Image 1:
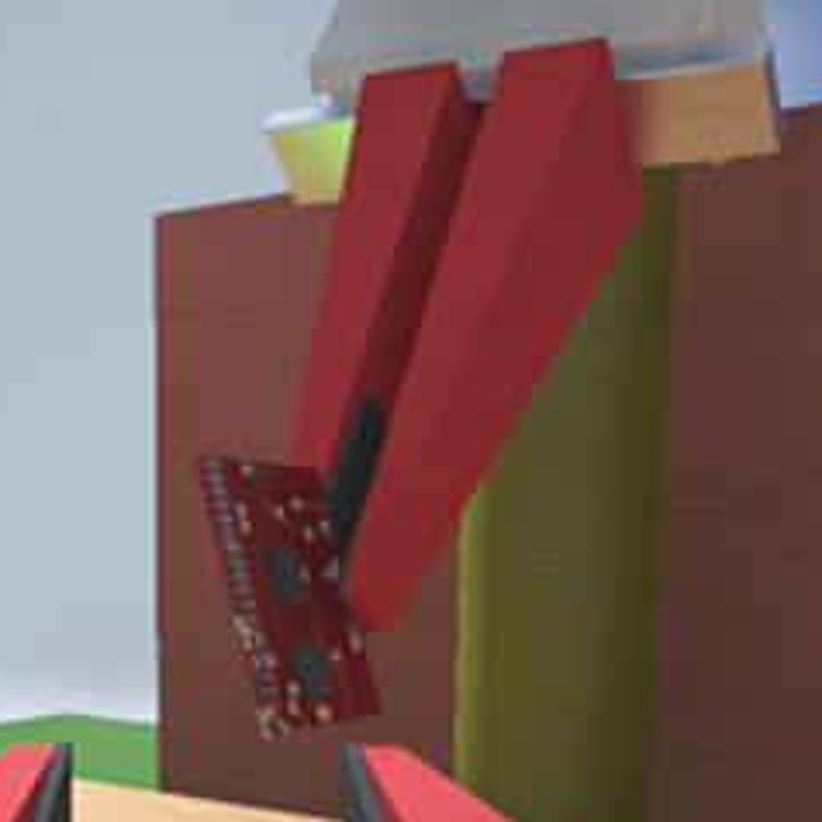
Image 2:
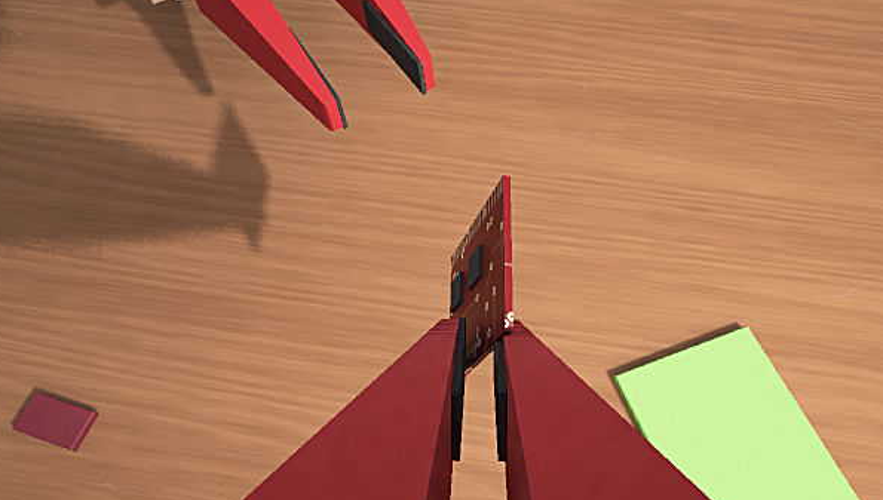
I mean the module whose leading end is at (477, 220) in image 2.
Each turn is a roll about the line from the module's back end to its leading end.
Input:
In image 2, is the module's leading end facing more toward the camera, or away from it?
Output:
Away
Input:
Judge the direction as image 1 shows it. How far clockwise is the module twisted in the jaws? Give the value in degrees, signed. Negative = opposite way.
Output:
-18
